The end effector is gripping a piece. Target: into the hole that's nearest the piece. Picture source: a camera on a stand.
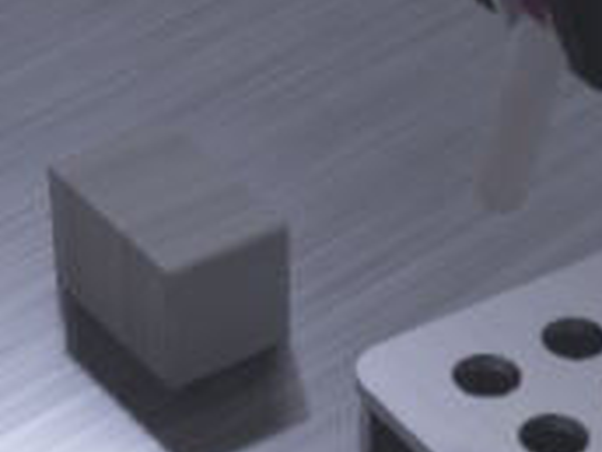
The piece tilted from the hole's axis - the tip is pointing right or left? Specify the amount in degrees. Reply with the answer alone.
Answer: Left, 9 deg
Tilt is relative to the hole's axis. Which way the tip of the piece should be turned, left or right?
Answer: It should be turned to the right.
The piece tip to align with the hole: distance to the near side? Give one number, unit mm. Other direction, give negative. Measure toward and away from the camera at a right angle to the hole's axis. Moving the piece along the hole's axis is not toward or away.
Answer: -0.7
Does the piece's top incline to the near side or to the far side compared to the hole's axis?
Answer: Near side
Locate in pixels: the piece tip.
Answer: [499, 195]
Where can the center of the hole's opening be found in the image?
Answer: [486, 375]
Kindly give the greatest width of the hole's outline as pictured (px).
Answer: 70 px
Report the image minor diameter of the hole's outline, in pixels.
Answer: 44 px
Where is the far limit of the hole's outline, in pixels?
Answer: [488, 353]
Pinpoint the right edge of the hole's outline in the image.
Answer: [521, 378]
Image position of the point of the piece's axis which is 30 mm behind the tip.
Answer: [541, 52]
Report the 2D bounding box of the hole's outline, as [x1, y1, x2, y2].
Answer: [451, 353, 521, 398]
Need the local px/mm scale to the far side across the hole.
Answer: 3.7
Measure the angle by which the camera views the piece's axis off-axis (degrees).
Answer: 48 deg
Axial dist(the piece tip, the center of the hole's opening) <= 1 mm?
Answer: No
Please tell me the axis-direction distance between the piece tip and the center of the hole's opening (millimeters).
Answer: 37.7 mm
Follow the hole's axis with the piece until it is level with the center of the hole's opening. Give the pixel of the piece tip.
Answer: [486, 378]
